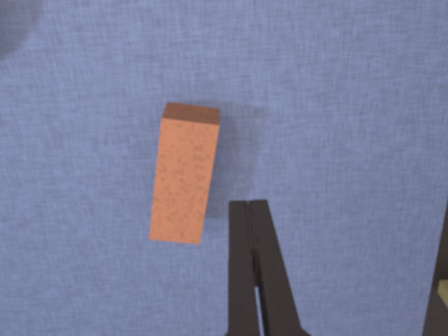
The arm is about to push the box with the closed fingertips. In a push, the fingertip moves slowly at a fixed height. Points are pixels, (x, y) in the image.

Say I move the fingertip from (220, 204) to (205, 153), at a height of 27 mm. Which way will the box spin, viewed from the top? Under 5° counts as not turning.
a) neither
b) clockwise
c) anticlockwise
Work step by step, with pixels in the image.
In the image, it goes mostly up.
The center of mass is at (183, 174). Projected to the push's height, it's at (182, 182).
The push's line passes right of the center of mass.
Pushing up, right of the center of mass, turns it counterclockwise.
Answer: c
